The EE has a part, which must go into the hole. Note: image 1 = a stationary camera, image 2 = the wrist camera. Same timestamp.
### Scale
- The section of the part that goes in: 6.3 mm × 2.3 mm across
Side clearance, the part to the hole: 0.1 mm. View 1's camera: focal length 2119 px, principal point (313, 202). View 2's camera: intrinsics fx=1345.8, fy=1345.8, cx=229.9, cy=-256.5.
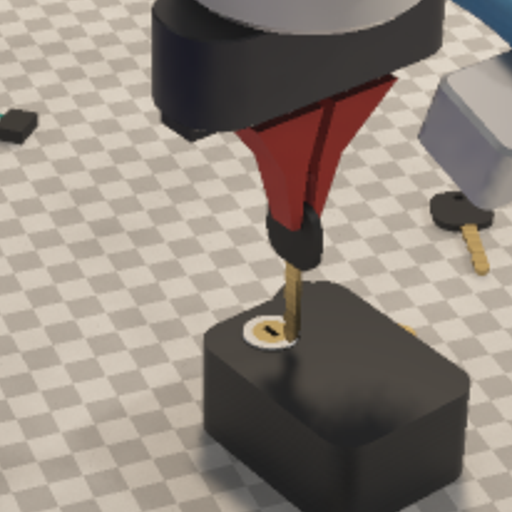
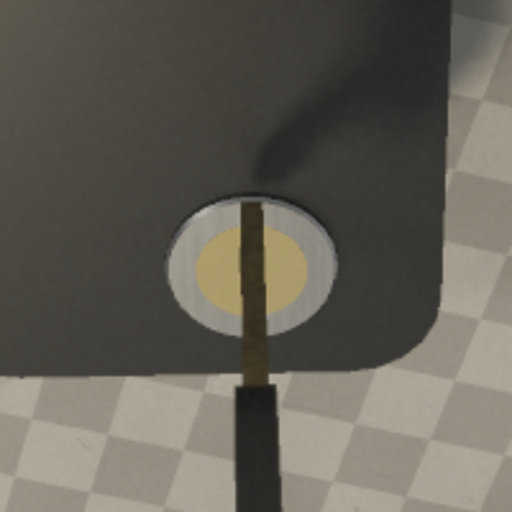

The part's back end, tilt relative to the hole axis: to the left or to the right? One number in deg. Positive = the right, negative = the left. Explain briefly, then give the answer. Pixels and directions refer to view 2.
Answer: Tip at (251, 208)
30 mm back along its center line: (257, 443)
If it were straight, that would be at (257, 443)
The difference has a component of 0.0 px to the right
At about 11.89 px/mm, that's 0.0 / 11.89 = 0.0 mm
Its back end leans asin(0.0 / 30) = 0° that way
Answer: 0

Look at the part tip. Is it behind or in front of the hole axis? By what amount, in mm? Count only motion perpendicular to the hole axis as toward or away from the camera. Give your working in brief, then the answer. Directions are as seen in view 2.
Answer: View 2: tip at (251, 208), hole at (251, 271)
View 1: tip at (290, 340), hole at (271, 331)
Let g be the gap along the axis, d the offset away from view 2's camera, and s the offset to the right in view 2
s ≈ 0.2 mm
In view 2 it looks -6.1 mm out along the axis: 0.65 g + 0.76 d = -6.1
In view 1 it looks 6.3 mm across the axis (right is positive): -0.64 d - 0.77 s = 6.3
Solving: g = 2.4 mm, d = -10.1 mm
Answer: 10.1 mm in front

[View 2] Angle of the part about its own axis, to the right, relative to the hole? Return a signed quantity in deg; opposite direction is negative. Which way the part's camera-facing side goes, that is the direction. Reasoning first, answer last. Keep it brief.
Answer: Across its tip, its midline runs from (240, 208) to (262, 208)
Matched to the hole, that would run from (240, 208) to (262, 208)
So it's rolled about 0°
Answer: 0

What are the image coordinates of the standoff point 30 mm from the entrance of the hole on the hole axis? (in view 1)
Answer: (273, 254)

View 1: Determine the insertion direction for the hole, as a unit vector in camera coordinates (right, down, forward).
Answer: [-0.03, 0.84, 0.54]

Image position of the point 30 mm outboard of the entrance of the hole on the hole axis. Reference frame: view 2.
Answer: (256, 510)

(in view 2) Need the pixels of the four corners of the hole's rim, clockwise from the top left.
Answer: (239, 247), (262, 246), (263, 294), (240, 295)

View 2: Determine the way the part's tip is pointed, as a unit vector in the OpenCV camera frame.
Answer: [0.00, -0.33, 0.94]

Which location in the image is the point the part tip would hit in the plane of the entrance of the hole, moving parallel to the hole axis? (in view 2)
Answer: (251, 194)

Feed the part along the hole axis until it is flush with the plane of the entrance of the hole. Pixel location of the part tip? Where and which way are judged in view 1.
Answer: (290, 346)
